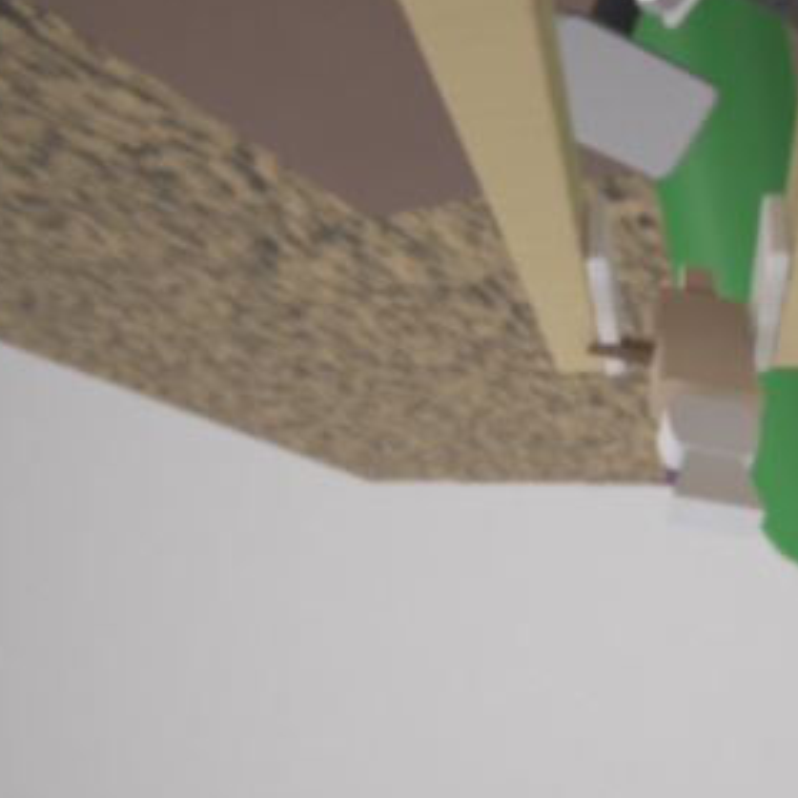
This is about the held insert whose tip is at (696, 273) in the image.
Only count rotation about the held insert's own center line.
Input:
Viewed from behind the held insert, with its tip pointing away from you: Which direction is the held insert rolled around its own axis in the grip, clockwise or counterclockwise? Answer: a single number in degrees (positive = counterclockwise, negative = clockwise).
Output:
-14.1

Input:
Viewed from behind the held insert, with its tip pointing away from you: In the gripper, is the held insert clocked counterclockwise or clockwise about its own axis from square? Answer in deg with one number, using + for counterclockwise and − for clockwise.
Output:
-14.1
